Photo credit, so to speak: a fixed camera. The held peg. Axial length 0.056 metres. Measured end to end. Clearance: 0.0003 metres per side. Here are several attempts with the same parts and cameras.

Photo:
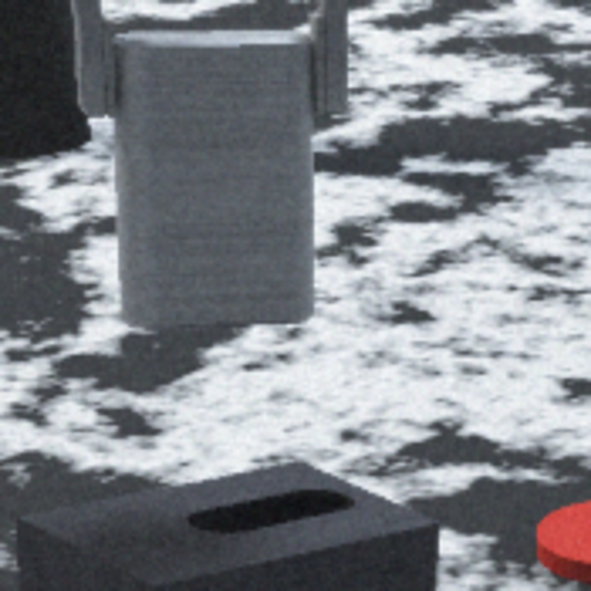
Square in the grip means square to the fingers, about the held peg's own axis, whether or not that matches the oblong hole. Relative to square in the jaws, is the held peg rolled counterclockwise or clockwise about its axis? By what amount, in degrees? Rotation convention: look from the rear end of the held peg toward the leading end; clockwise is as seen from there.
0°

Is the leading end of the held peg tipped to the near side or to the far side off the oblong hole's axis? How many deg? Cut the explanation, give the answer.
4° to the near side

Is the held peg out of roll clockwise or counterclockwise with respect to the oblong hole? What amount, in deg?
26° clockwise

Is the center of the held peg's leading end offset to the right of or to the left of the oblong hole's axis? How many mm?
13 mm left

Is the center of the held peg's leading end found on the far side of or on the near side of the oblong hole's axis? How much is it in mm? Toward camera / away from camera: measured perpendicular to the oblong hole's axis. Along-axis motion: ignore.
2 mm to the far side

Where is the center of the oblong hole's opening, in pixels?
[272, 510]

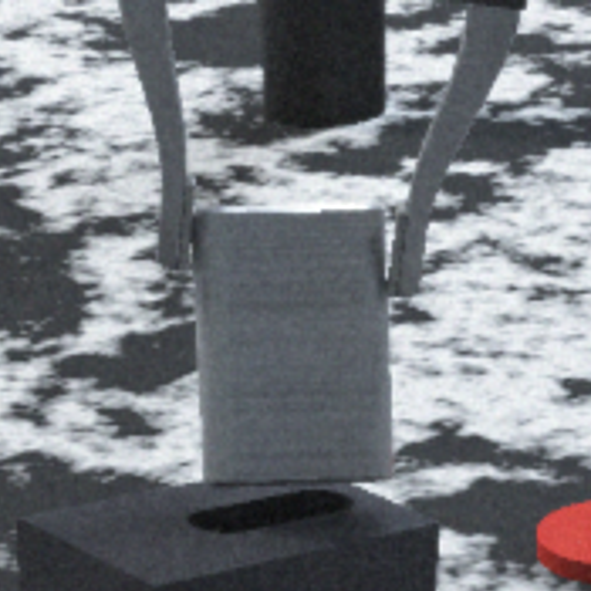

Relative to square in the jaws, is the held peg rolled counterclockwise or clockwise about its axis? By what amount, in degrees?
4° counterclockwise

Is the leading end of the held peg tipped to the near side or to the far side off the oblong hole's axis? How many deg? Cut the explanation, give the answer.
16° to the near side

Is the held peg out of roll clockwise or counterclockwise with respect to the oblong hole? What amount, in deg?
33° clockwise

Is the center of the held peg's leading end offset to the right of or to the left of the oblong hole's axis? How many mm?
6 mm right

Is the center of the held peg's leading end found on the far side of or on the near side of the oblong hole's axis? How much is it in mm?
2 mm to the near side

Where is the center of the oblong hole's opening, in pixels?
[272, 510]

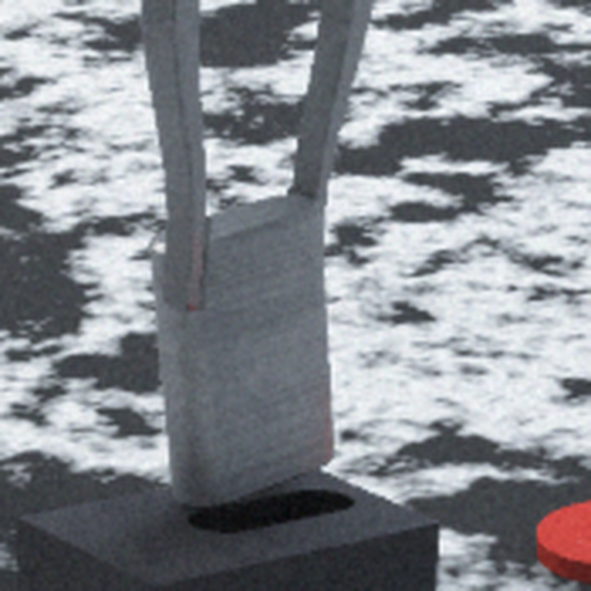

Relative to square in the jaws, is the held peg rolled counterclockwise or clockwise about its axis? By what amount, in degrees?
20° clockwise

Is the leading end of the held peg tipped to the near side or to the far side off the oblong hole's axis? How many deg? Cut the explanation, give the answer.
6° to the far side

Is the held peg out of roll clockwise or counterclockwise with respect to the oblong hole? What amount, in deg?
1° counterclockwise

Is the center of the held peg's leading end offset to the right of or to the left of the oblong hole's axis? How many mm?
4 mm left

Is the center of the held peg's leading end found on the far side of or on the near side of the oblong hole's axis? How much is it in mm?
5 mm to the far side

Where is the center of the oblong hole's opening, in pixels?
[272, 510]

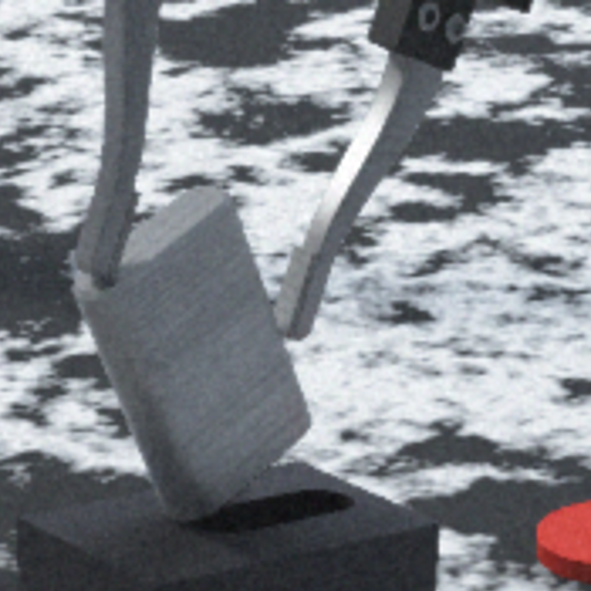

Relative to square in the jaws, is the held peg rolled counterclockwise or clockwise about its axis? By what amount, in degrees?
4° counterclockwise

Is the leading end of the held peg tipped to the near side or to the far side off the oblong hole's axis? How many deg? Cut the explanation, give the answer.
16° to the far side

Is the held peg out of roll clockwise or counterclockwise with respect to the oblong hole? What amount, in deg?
5° counterclockwise

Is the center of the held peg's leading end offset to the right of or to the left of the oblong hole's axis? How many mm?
7 mm left

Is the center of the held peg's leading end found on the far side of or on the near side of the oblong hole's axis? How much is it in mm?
2 mm to the far side

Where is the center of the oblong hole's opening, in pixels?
[272, 510]

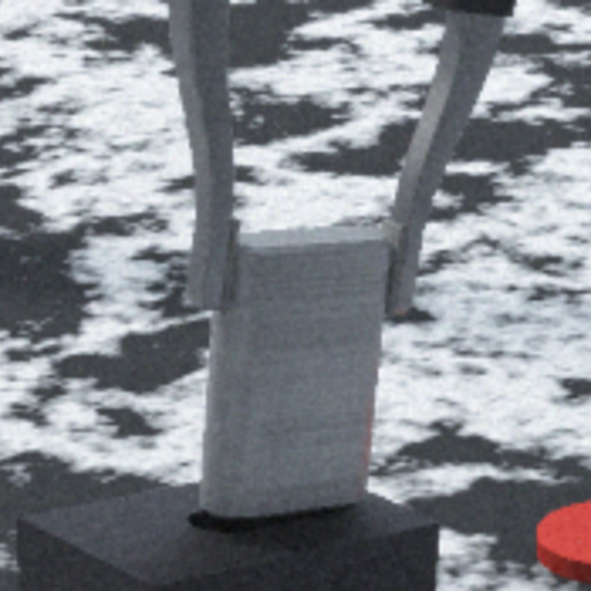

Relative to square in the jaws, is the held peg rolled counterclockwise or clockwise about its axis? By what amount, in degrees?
0°

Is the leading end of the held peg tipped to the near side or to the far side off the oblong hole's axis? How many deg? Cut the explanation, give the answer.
1° to the near side

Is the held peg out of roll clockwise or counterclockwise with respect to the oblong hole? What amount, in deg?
2° clockwise

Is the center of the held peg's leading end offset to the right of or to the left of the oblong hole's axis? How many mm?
2 mm right

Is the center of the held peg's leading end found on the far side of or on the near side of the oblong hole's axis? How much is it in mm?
4 mm to the near side

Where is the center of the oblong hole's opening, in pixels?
[272, 510]

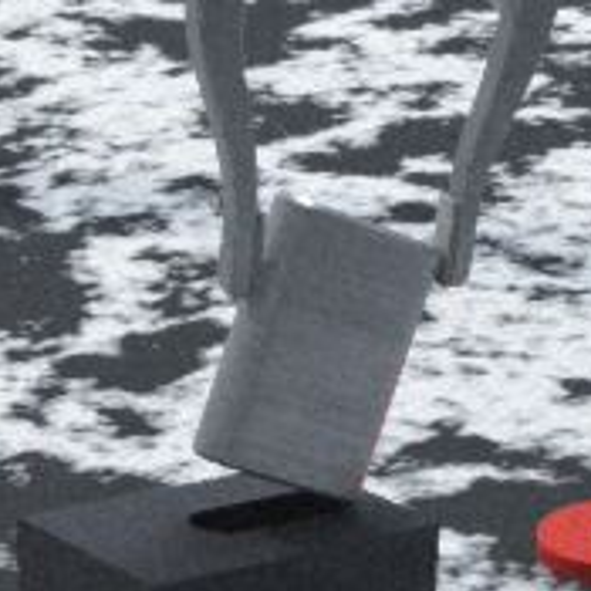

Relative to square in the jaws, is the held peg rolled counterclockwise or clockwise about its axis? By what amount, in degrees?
1° counterclockwise

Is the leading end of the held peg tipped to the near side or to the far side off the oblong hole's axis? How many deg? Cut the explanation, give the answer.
13° to the near side

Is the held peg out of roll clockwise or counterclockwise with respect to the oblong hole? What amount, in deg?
11° clockwise

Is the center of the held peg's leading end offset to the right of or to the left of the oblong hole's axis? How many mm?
0 mm

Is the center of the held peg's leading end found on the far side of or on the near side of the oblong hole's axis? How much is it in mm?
0 mm

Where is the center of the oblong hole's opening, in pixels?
[272, 510]

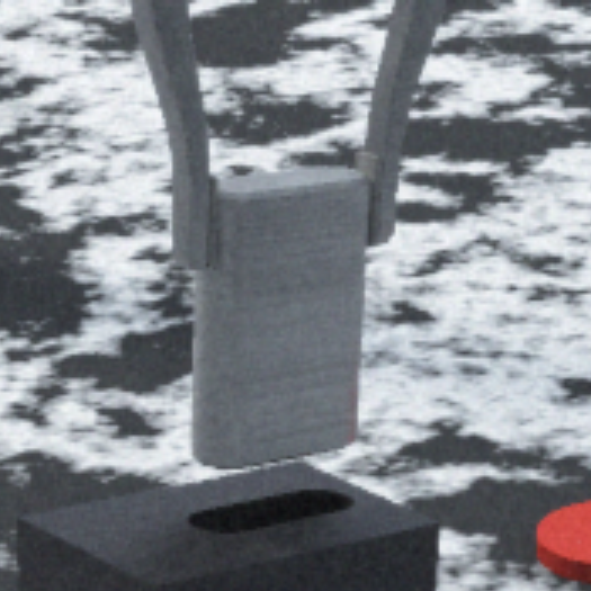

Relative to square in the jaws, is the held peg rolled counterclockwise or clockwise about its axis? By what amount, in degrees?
0°

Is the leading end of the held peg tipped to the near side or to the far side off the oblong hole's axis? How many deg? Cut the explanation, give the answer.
0°

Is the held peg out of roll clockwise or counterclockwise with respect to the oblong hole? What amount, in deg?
0°

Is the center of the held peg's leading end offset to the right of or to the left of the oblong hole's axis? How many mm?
0 mm

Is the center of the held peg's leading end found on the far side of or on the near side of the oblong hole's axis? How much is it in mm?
0 mm

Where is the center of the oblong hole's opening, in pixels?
[272, 510]

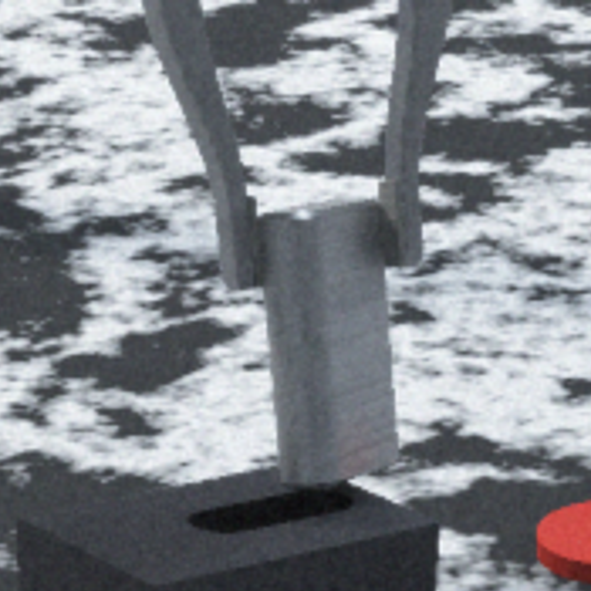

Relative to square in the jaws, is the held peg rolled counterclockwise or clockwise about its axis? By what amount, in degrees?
30° counterclockwise

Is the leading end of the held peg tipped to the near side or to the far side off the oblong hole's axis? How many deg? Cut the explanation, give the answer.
9° to the near side

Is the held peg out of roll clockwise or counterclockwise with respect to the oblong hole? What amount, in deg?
25° counterclockwise

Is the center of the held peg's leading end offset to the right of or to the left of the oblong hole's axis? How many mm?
14 mm right

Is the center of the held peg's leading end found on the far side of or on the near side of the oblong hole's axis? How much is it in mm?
15 mm to the far side

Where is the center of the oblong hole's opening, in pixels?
[272, 510]
